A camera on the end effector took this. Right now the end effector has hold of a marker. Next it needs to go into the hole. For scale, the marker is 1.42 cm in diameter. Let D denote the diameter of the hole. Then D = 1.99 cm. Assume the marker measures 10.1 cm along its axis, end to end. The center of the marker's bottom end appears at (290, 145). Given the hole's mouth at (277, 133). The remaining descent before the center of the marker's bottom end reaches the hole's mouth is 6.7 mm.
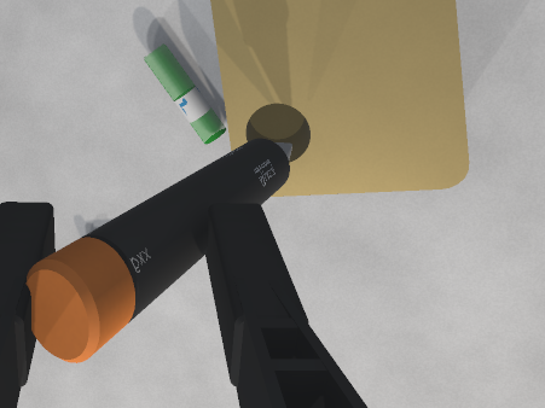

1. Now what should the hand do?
Swing the marker's back end 20° to the right and 6° away from the viewer, pivoting on its leading end. Shift the marker 3.4 mm to the left. Then slide it straight in.
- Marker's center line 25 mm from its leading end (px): (259, 167)
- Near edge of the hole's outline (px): (274, 103)
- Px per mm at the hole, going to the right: 3.3
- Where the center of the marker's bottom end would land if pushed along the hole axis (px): (289, 138)
